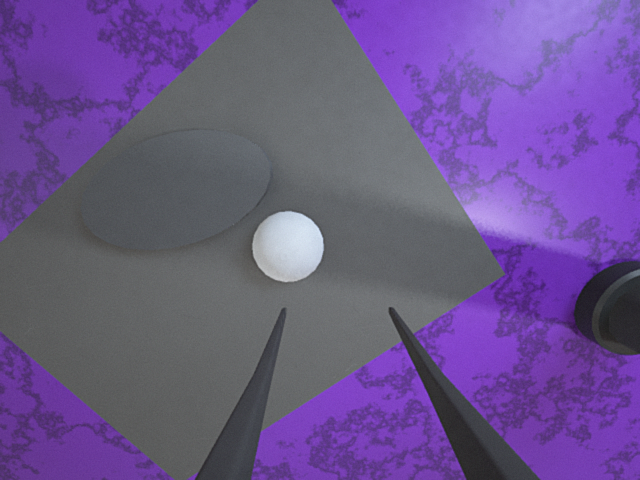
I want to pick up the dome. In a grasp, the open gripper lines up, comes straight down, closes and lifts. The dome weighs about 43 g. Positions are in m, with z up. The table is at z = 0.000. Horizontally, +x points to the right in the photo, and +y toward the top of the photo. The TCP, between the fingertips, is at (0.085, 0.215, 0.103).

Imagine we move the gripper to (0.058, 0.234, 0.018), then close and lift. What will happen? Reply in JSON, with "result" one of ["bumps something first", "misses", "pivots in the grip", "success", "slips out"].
{"result": "bumps something first"}
